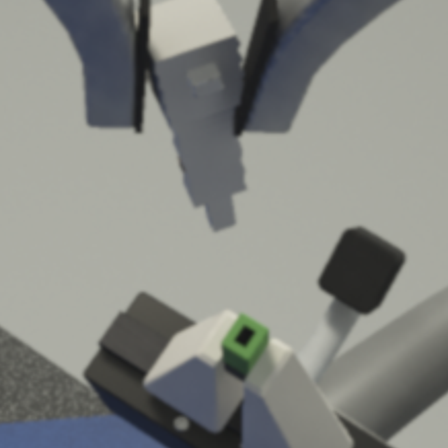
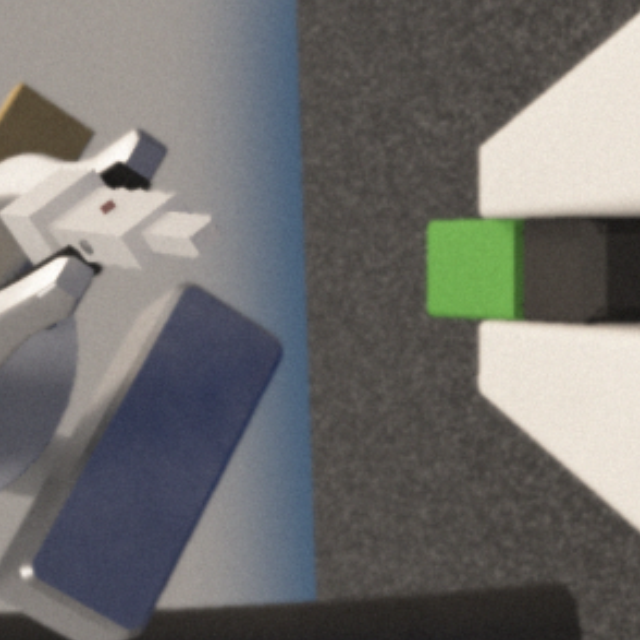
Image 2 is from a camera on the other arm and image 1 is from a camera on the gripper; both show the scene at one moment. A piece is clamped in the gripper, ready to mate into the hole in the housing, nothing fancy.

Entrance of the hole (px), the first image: (245, 336)
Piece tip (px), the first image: (222, 223)
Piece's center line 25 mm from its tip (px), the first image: (207, 142)
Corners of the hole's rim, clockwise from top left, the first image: (244, 324), (256, 331), (245, 348), (233, 340)
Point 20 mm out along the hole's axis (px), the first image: (243, 307)
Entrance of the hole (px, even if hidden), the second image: (473, 268)
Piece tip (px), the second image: (205, 237)
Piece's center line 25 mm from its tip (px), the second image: (120, 226)
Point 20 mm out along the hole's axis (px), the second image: (362, 267)
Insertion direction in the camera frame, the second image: [0.54, -0.02, -0.84]
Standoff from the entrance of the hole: 57.3 mm
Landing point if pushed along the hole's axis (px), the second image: (473, 230)
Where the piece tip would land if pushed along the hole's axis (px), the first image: (233, 329)
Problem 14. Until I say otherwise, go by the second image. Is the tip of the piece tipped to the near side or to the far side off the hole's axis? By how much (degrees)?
1° to the far side
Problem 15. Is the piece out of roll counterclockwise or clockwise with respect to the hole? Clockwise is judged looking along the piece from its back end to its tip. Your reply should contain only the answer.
Clockwise
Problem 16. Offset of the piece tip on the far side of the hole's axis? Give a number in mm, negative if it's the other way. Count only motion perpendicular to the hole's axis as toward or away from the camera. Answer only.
0.0
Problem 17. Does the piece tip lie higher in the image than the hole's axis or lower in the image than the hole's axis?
Higher
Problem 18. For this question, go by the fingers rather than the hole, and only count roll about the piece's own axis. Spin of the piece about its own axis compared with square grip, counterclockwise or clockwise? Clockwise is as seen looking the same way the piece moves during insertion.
Counterclockwise
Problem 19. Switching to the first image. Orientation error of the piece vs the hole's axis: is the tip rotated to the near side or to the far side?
Near side
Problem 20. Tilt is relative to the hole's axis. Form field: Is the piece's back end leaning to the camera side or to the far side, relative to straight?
The back end leans 3° to the far side.
